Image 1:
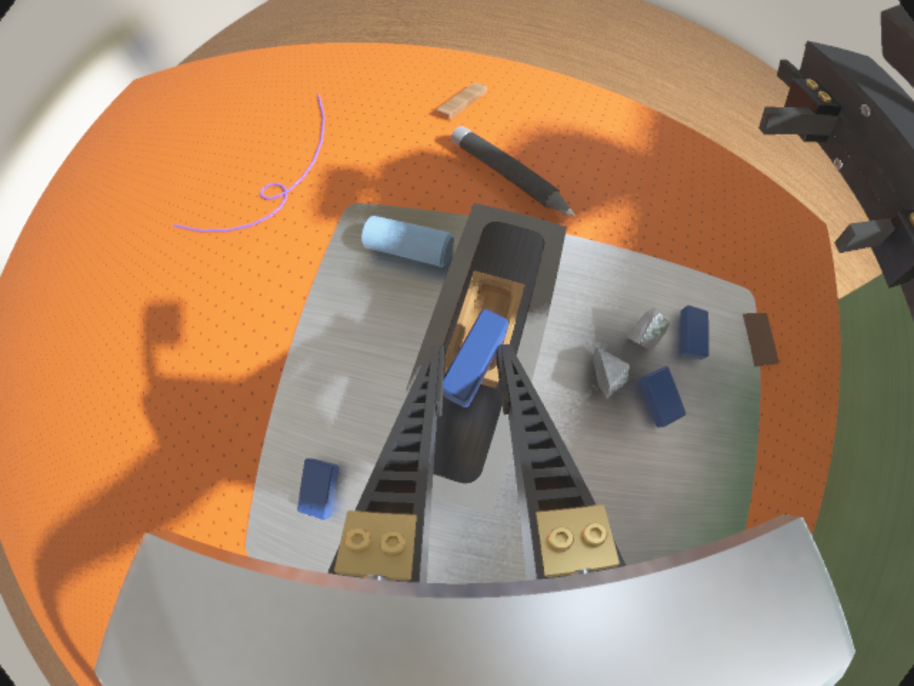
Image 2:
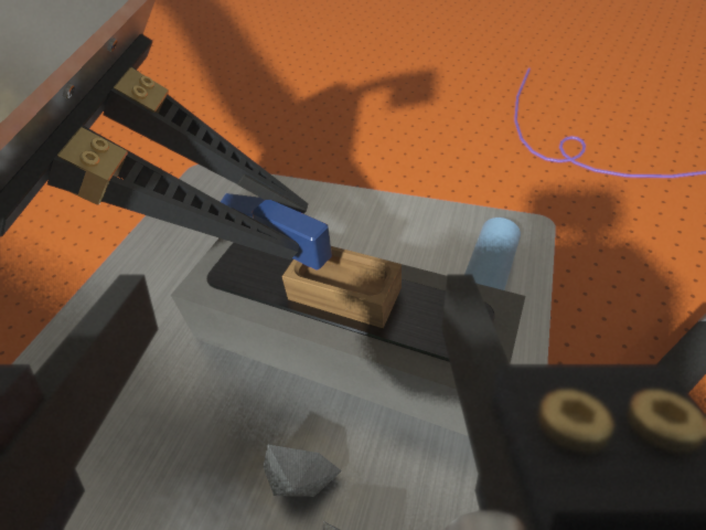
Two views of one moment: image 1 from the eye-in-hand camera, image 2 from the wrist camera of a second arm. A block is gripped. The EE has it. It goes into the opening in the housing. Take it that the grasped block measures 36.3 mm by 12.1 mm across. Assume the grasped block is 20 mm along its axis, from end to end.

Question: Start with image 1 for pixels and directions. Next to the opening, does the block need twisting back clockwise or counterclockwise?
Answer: counterclockwise
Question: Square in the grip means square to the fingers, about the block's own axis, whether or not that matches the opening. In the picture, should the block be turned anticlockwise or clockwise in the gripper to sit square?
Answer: anticlockwise
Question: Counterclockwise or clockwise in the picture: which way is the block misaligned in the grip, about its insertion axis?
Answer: clockwise
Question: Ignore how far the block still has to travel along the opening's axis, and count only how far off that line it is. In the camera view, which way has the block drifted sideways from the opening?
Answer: To the left
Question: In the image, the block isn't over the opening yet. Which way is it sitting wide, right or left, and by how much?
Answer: Left, 4 mm
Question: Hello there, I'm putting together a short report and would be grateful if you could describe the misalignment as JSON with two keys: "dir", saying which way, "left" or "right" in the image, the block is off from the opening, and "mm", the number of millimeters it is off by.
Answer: {"dir": "left", "mm": 4}
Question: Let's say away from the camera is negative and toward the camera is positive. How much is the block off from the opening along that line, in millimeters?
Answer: +23 mm
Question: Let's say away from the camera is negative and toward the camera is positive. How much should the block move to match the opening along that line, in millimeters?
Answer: -23 mm
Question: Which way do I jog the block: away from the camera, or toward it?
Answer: away
